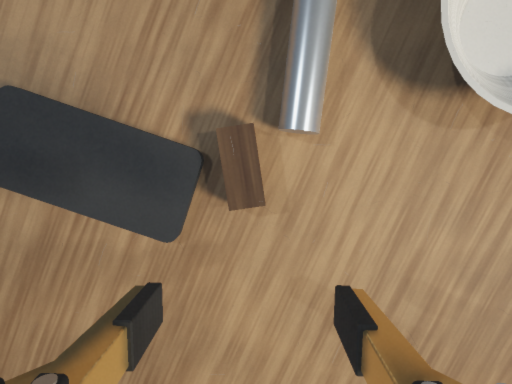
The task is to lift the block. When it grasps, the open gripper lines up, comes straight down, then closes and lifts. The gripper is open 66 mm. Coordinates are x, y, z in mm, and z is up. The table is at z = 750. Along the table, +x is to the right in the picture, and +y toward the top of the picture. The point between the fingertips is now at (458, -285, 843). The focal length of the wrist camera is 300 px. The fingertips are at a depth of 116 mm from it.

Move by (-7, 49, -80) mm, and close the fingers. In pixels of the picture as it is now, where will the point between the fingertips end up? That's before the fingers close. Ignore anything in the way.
(242, 168)

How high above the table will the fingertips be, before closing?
13 mm

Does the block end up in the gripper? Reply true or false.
true

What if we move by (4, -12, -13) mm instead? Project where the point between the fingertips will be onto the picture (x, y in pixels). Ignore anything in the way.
(258, 315)

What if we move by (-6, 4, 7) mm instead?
(230, 302)

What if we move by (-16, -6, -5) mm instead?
(210, 312)

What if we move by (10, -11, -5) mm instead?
(274, 323)

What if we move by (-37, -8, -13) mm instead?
(164, 305)

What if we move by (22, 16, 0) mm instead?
(307, 262)

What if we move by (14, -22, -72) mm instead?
(274, 281)
